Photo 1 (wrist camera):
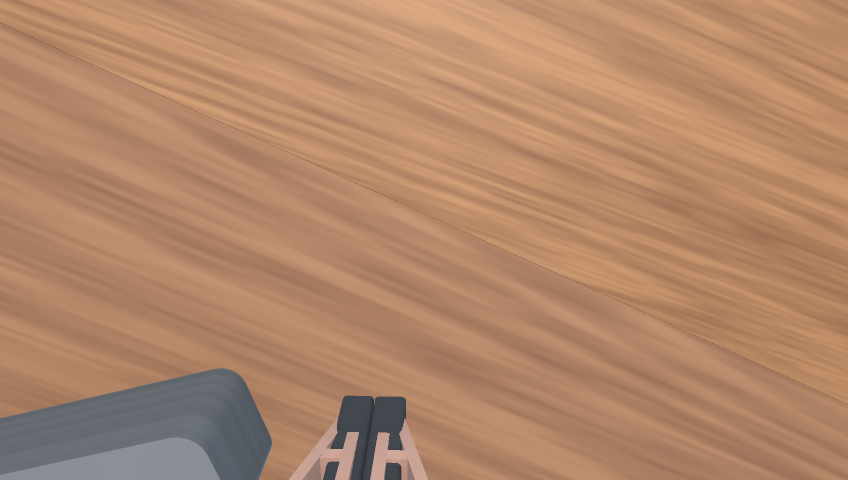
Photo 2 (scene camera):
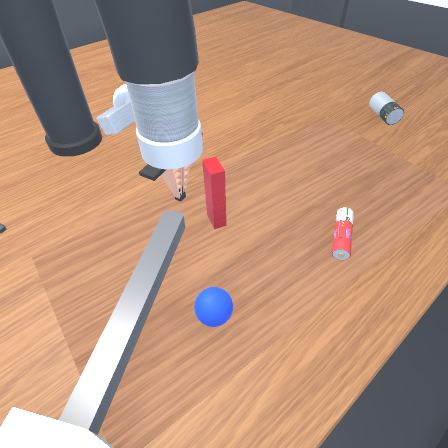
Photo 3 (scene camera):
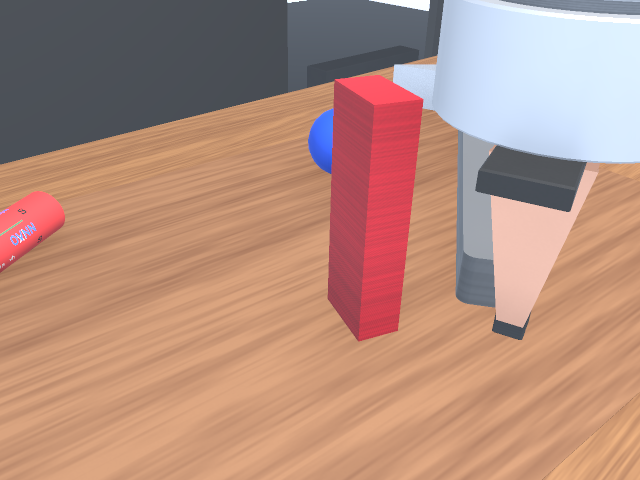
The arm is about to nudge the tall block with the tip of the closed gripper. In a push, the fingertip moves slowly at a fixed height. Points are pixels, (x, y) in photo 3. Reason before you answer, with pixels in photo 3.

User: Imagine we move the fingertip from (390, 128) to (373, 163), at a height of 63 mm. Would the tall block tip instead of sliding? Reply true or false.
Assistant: Center of mass: (368, 214)
The push is 63 mm up, and the edge of the base is 16 mm past the center of mass.
Tipping takes table friction over about 0.3, and most tables have more.
Answer: true
